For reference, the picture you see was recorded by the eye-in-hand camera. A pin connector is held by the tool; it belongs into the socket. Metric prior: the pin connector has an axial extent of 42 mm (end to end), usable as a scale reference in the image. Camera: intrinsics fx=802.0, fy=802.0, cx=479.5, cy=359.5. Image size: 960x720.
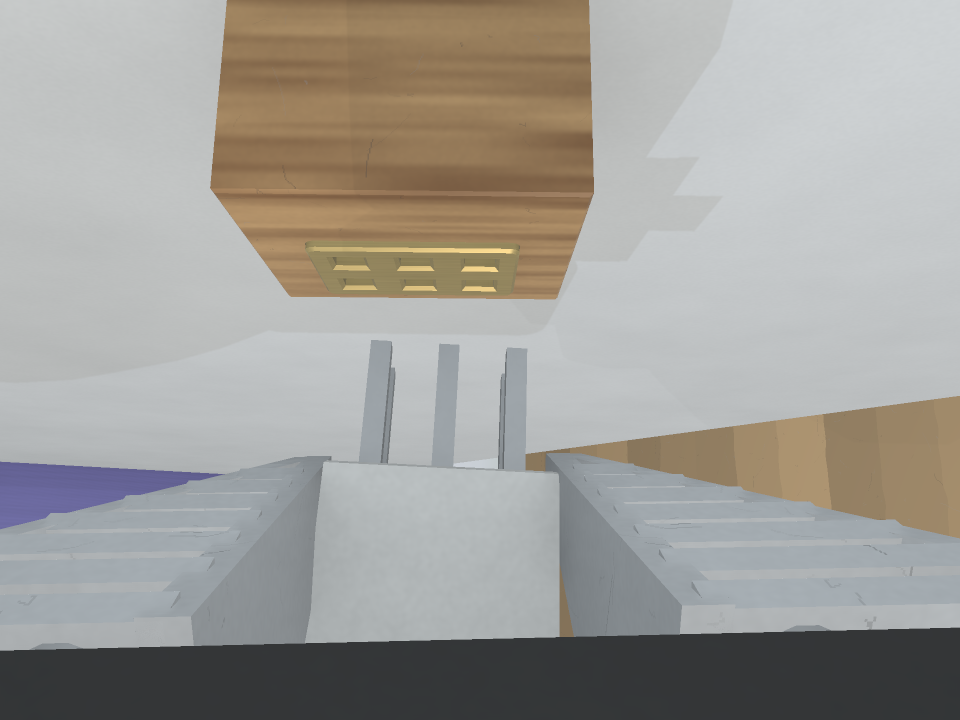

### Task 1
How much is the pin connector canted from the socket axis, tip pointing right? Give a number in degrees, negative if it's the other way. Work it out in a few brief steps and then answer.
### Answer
Tip at (448, 361)
30 mm back along its center line: (433, 614)
If it were straight, that would be at (444, 615)
The difference has a component of 11.4 px left
At about 8.94 px/mm, that's 11.4 / 8.94 = 1.3 mm
Its tail end leans asin(1.3 / 30) = 2° that way, so its tip points right
Answer: 2
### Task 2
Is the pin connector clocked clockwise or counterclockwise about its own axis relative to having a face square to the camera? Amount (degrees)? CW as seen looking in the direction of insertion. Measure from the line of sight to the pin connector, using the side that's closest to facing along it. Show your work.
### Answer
Across its tip, its midline runs from (374, 357) to (522, 365)
Square to the camera, that would run from (374, 357) to (522, 366)
So it's rolled about 0°
Answer: 0°
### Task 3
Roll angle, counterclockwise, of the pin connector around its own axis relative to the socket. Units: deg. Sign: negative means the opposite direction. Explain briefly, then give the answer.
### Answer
Across its tip, its midline runs from (374, 357) to (522, 365)
Matched to the socket, that would run from (374, 358) to (523, 364)
So it's rolled about 2° clockwise
Answer: -2
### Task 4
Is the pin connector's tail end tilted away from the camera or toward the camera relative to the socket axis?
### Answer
toward
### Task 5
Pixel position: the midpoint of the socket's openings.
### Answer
(416, 275)
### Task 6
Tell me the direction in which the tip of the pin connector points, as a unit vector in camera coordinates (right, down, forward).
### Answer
[0.04, -0.91, 0.40]
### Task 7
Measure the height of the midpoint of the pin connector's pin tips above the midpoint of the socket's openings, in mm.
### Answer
11.3
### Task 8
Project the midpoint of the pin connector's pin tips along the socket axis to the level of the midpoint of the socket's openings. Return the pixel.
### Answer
(450, 275)
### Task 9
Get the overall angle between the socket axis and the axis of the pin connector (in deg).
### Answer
11
